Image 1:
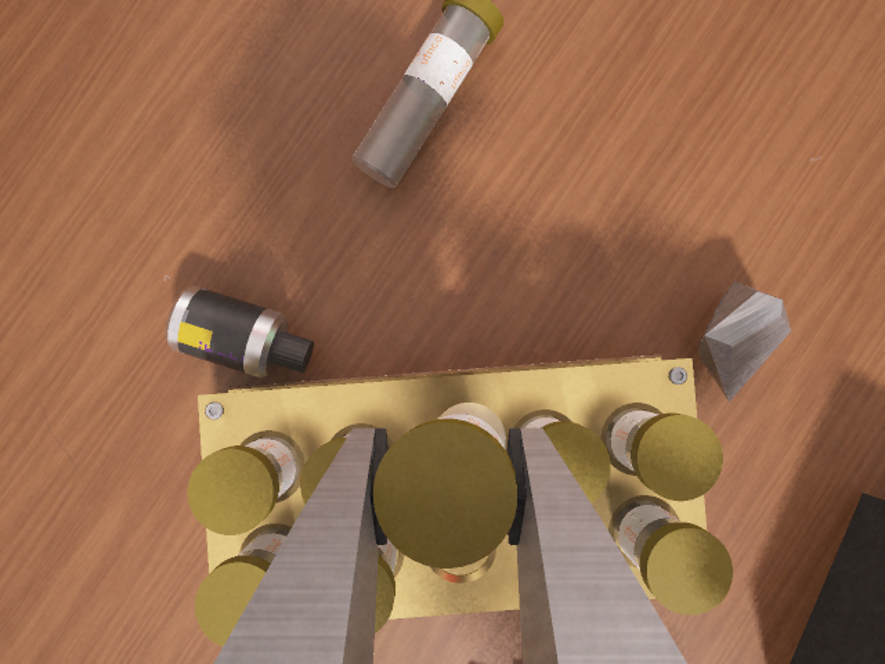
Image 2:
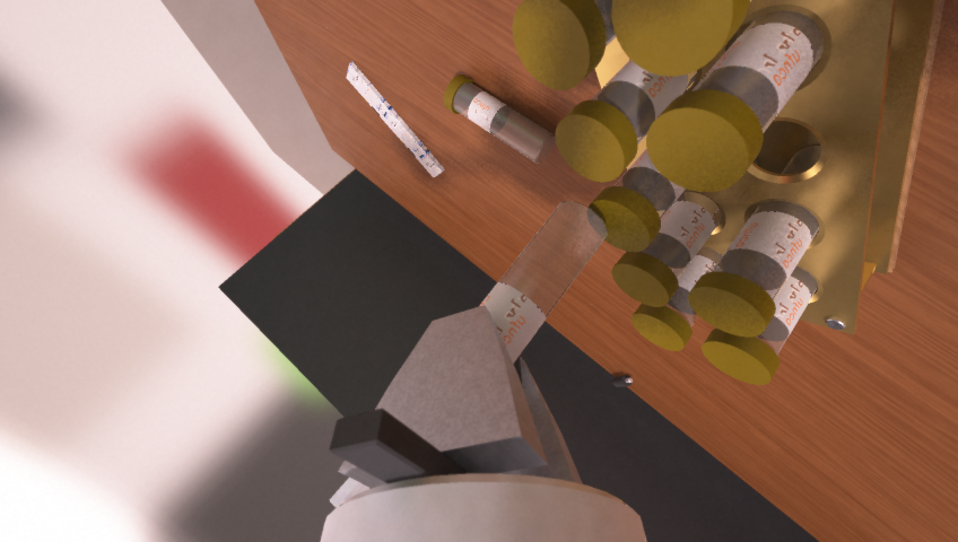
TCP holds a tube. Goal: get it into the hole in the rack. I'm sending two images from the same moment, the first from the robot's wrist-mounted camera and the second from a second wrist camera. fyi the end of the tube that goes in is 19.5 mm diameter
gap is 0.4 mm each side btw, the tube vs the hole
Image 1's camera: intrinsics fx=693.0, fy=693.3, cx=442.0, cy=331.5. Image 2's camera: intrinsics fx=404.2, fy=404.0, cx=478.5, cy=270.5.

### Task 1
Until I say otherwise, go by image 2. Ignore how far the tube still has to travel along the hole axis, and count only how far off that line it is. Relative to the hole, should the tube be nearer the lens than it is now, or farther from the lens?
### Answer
Nearer

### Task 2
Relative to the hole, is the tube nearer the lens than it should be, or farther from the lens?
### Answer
Farther

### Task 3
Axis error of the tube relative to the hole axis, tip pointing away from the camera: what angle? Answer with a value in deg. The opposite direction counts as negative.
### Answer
-4

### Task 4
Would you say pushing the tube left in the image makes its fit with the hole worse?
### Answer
Yes

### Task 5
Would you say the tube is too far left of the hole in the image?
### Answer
Yes
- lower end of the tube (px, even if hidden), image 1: (469, 438)
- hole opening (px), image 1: (460, 546)
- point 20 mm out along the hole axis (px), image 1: (461, 564)
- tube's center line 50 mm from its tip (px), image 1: (455, 469)
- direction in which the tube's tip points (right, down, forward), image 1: [0.09, 0.03, 1.00]
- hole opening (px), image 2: (778, 152)
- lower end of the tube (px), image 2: (583, 218)
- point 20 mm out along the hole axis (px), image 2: (747, 194)
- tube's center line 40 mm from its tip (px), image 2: (515, 308)
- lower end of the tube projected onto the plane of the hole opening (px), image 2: (652, 139)
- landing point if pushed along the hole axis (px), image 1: (464, 422)
